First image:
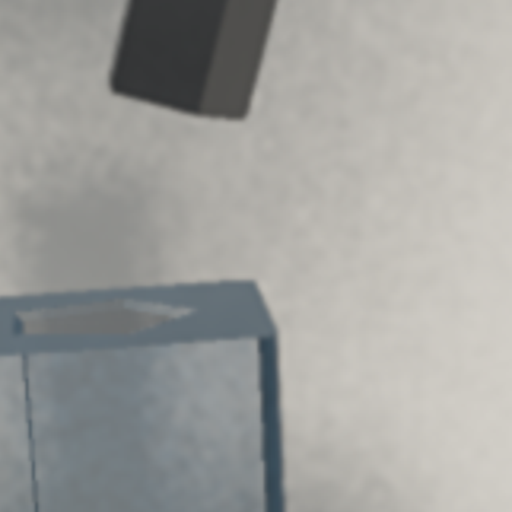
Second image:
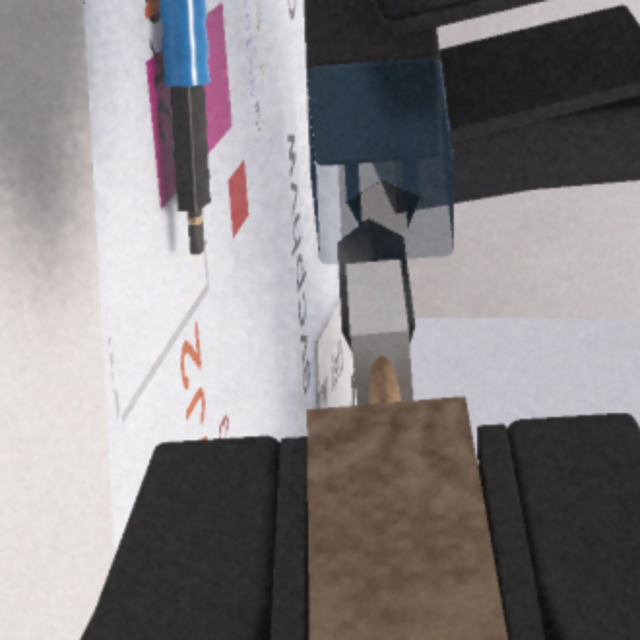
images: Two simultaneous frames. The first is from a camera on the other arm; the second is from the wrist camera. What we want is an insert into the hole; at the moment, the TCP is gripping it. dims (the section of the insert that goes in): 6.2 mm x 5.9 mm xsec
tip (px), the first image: (169, 103)
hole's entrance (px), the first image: (96, 317)
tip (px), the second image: (371, 247)
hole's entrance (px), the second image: (384, 211)
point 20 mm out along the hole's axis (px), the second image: (397, 369)
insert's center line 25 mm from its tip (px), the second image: (385, 400)
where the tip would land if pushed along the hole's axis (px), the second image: (366, 185)
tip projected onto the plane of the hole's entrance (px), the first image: (180, 304)

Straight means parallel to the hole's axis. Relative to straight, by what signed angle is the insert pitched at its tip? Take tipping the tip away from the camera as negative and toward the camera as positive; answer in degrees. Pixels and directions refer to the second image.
-18°

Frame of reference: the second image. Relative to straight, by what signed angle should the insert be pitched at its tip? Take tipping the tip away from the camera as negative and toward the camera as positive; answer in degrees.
+18°

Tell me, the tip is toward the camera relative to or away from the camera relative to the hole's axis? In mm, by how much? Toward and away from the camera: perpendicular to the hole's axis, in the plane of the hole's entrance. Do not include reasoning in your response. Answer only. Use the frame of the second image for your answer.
toward, 3.6 mm

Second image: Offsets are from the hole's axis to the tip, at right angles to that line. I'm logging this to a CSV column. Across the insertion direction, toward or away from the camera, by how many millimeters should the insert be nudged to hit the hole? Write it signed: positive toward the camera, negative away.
-3.6
